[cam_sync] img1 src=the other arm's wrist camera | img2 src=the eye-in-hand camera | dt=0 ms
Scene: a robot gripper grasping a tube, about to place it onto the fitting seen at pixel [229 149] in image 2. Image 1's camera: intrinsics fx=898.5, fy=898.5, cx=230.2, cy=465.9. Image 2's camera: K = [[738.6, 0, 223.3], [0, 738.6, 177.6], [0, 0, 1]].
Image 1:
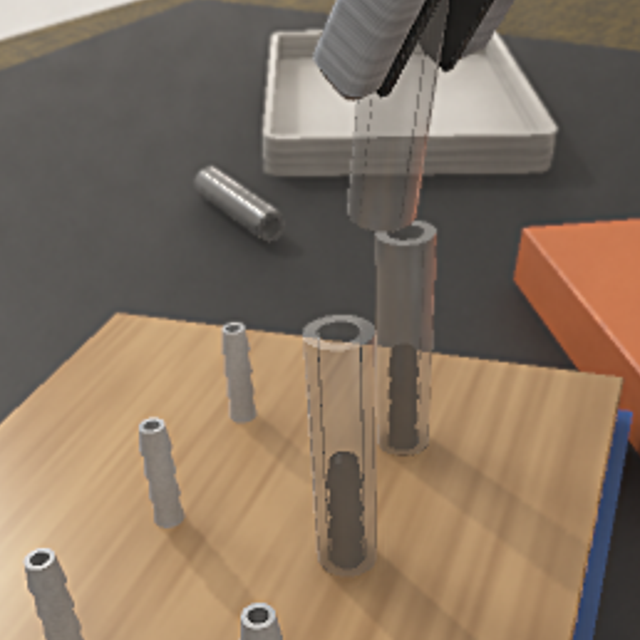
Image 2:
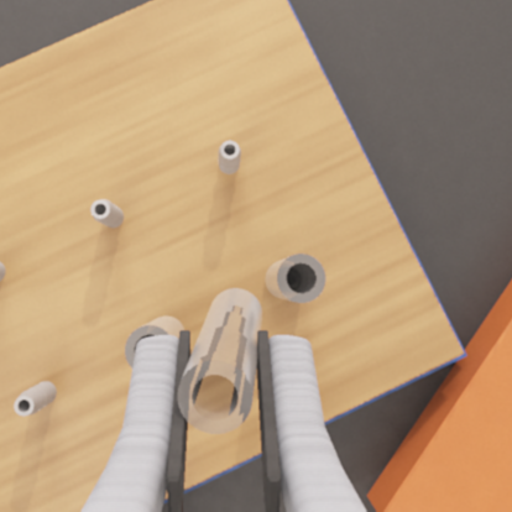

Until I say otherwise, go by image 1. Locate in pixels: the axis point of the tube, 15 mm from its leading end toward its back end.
[393, 108]
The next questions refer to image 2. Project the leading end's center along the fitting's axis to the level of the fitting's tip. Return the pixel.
[233, 308]
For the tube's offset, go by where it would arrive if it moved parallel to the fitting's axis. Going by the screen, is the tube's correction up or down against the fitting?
The correction is up on the screen.
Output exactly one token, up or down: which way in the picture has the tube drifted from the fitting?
down
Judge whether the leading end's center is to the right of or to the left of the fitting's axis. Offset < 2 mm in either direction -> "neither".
neither
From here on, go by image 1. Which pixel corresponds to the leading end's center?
[381, 213]
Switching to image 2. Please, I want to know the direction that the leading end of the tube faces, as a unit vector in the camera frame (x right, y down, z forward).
[0.08, -0.07, 0.99]
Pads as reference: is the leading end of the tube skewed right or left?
right
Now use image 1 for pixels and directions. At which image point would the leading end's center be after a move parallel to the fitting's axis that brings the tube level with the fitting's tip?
[381, 395]
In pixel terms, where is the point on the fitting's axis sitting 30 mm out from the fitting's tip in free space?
[213, 162]
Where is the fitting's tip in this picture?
[233, 328]
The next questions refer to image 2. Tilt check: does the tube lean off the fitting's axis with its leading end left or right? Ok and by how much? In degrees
right, 5°
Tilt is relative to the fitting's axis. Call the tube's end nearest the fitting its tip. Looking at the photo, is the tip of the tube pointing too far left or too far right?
It's pointing too far right.
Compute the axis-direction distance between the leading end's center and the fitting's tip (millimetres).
29 mm
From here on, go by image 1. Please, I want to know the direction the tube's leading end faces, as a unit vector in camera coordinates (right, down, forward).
[0.02, 0.64, 0.77]
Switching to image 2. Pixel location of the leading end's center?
[236, 313]
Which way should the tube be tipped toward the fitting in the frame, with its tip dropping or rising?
dropping
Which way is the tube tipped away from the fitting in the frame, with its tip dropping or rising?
rising
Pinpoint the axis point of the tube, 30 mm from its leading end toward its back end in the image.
[221, 371]
